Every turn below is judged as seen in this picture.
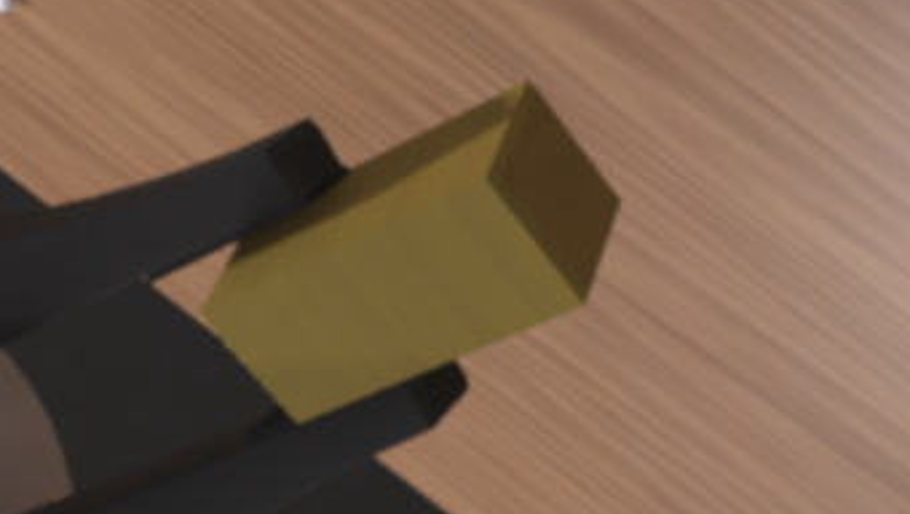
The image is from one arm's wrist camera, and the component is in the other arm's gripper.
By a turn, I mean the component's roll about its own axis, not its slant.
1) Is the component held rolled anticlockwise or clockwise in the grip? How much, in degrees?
anticlockwise, 15°
